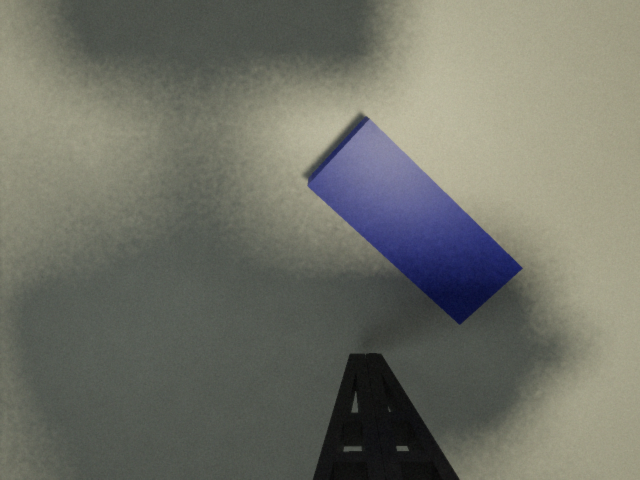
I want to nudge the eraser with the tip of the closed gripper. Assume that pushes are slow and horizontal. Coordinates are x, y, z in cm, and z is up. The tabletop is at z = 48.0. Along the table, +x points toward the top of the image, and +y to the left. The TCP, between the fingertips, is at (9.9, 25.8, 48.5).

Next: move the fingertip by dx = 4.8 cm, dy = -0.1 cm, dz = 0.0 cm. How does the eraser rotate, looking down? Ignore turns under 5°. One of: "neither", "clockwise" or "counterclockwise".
clockwise

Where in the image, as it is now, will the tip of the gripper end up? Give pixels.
(374, 190)

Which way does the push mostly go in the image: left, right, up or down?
up

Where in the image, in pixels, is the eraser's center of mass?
(413, 221)
